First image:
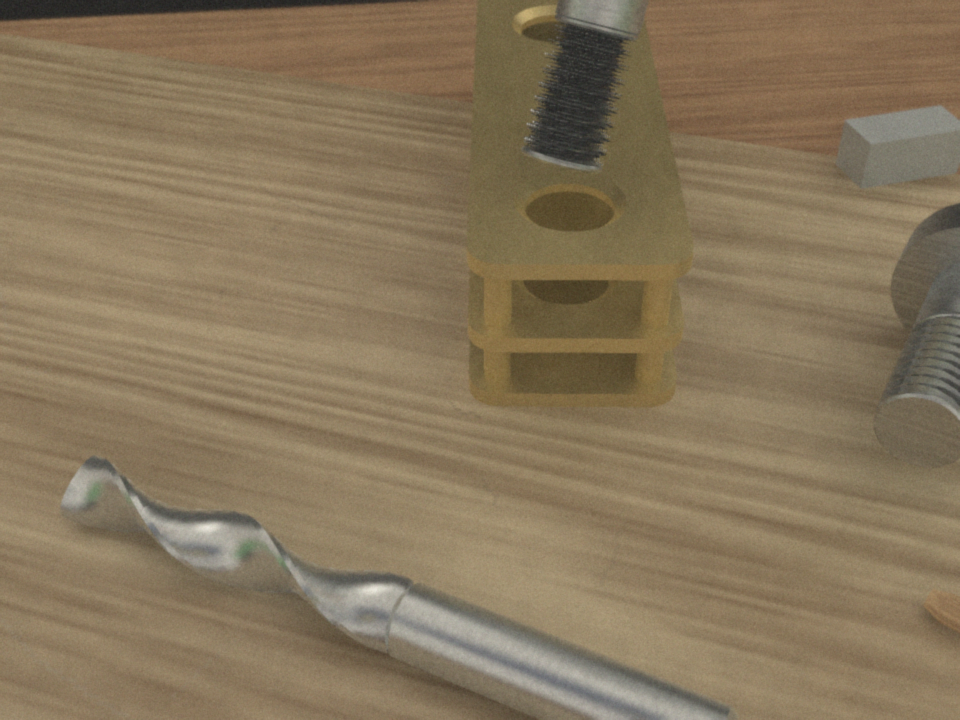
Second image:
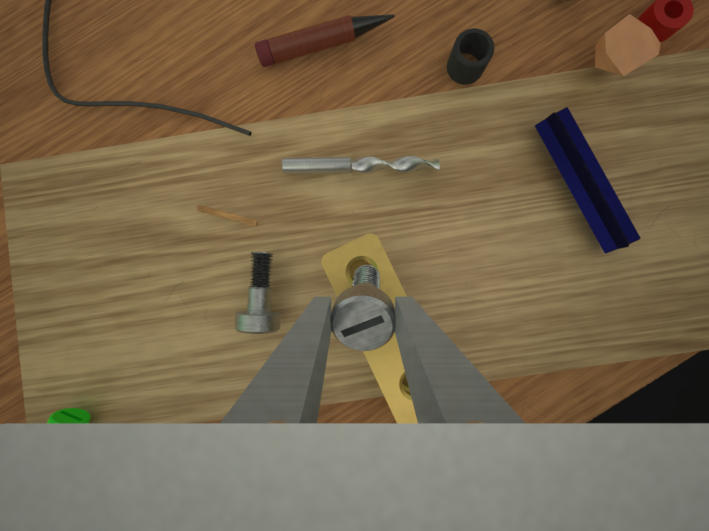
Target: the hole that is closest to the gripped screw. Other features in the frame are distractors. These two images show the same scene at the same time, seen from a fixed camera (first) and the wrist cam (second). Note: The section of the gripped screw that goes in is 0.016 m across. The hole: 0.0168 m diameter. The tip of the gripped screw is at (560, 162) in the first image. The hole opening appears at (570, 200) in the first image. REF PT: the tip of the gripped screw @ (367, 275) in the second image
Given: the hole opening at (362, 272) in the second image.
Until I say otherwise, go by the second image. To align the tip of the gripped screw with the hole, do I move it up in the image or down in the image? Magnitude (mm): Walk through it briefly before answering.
Leading end at (367, 275), hole at (362, 272)
Gap along the axis ≈ 5.8 mm
Pushed straight in, it lands at (367, 276)
Its miss has a component of 4.0 px down in the image
Scale that way ≈ 1.58 px/mm
Offset = 4.0 / 1.58 = 2.5 mm
So: 2.5 mm up

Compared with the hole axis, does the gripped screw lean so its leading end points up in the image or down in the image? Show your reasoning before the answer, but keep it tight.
Leading end at (367, 275)
50 mm back along its center line: (362, 321)
If it were straight, that would be at (368, 273)
The difference has a component of 48.1 px down in the image
At about 2.17 px/mm, that's 48.1 / 2.17 = 22.2 mm
Its tail end leans asin(22.2 / 50) = 26° that way, so its leading end points up in the image
So: Up

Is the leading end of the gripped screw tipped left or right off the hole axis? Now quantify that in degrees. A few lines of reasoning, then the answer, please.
Leading end at (367, 275)
50 mm back along its center line: (362, 321)
If it were straight, that would be at (368, 273)
The difference has a component of 5.4 px left
At about 2.17 px/mm, that's 5.4 / 2.17 = 2.5 mm
Its tail end leans asin(2.5 / 50) = 3° that way, so its leading end points right
So: 3 degrees right

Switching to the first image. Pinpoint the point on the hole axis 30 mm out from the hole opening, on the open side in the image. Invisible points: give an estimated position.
(577, 48)

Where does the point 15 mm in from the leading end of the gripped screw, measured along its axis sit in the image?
(582, 81)

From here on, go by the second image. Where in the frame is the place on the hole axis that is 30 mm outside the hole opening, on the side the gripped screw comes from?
(361, 270)

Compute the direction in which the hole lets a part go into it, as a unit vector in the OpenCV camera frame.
[0.03, 0.04, 1.00]

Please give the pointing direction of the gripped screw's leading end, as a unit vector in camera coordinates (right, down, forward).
[0.07, -0.41, 0.91]

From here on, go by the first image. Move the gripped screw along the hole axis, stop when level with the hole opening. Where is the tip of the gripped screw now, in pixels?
(559, 189)
